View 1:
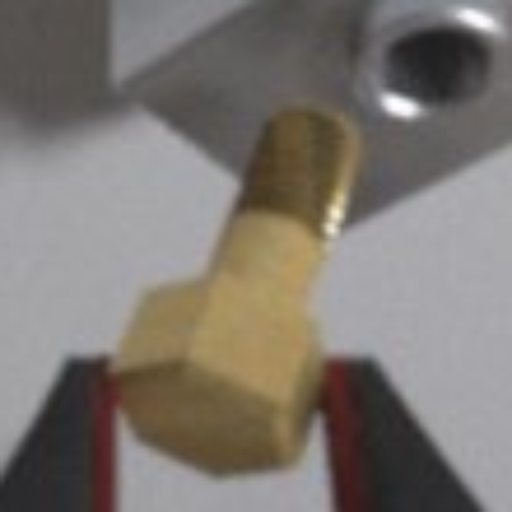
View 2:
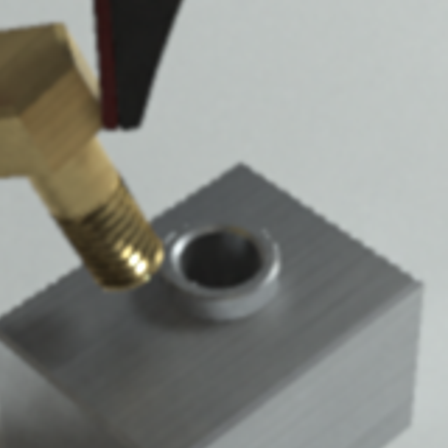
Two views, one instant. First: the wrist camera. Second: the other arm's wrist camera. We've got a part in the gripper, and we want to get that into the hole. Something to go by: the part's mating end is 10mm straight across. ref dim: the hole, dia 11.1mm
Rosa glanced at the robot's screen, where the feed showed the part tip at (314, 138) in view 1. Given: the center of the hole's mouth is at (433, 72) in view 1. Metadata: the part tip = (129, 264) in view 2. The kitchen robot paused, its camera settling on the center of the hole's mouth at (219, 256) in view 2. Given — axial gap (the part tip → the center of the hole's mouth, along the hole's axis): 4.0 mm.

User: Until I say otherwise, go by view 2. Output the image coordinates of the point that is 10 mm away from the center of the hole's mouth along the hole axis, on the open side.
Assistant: (217, 200)
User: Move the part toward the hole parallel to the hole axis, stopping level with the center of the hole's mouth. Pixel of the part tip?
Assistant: (131, 286)
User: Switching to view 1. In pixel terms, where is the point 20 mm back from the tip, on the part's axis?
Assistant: (251, 300)
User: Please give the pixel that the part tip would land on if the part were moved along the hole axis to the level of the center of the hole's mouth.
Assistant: (310, 107)
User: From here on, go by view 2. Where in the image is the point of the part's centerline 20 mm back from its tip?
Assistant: (59, 153)
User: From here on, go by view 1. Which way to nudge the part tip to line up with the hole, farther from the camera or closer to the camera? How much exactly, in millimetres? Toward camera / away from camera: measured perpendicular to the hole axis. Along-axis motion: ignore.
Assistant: 2 mm closer
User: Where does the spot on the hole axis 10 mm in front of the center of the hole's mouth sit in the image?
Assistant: (448, 151)
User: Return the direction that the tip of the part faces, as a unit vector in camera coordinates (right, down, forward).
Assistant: [0.38, -0.73, 0.57]
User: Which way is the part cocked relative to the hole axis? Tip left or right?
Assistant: Right
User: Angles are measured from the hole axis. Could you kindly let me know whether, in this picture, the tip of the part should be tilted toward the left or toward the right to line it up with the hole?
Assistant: The tip should be tilted toward the left.
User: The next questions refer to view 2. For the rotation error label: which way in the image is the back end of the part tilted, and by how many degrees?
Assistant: Left, 21°
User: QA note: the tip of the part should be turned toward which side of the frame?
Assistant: Left
